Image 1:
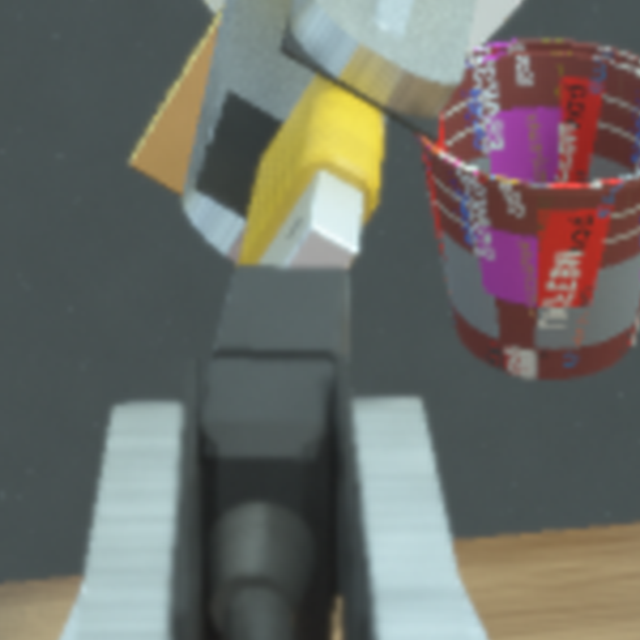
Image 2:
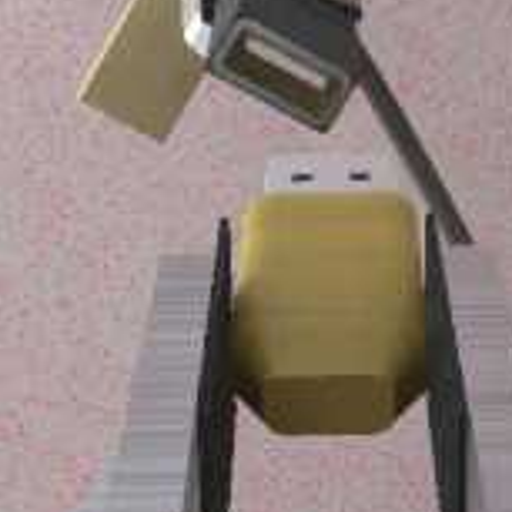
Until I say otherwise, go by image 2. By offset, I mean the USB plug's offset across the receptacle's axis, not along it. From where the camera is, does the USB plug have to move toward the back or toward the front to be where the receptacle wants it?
front
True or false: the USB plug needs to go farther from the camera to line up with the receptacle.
False
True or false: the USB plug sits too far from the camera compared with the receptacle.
True
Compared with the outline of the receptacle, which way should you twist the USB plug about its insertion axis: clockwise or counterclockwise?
Twist it clockwise.
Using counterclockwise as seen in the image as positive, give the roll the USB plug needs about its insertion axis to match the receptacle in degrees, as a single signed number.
-31.4
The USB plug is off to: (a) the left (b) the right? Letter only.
b
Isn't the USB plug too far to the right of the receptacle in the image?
Yes
